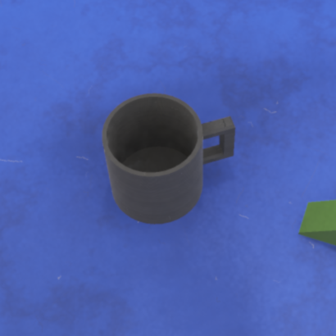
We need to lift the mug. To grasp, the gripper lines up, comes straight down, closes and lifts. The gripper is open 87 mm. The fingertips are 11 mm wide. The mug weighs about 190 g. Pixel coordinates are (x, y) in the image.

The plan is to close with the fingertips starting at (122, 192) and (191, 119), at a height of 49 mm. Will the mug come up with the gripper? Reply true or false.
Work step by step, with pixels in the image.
Way in: clear.
The fingers overlap it by 27 mm from their tips.
Width at the pads: 77 mm
Once gripped, the pads press on it head-on.
Weight: about 190 g
Center of mass: (162, 161), 5 mm horizontally from the middle of where it's gripped
The pads can hold that.
Answer: true
